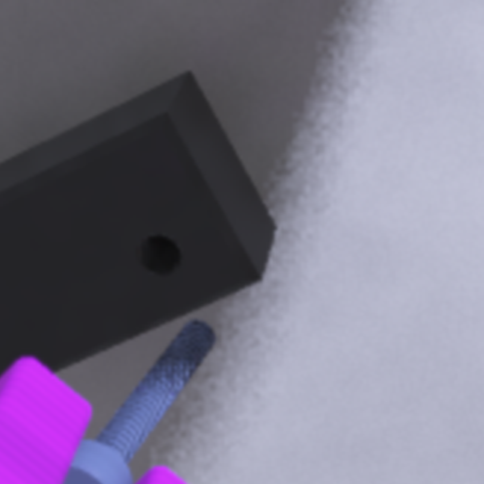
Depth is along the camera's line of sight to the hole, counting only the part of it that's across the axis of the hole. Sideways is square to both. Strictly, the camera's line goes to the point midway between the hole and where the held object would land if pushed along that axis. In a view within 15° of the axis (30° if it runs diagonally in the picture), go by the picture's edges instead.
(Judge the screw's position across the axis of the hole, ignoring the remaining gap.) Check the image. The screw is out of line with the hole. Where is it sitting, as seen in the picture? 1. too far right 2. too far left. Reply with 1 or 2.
1
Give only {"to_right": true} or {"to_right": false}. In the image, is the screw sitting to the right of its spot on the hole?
{"to_right": true}
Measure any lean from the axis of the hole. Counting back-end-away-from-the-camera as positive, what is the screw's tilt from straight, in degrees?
11 degrees
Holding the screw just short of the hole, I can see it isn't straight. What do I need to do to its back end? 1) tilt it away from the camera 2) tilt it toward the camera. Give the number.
2
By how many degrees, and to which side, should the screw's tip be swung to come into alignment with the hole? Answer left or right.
11 degrees, left
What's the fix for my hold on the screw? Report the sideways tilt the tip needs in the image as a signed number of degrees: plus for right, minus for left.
-11°
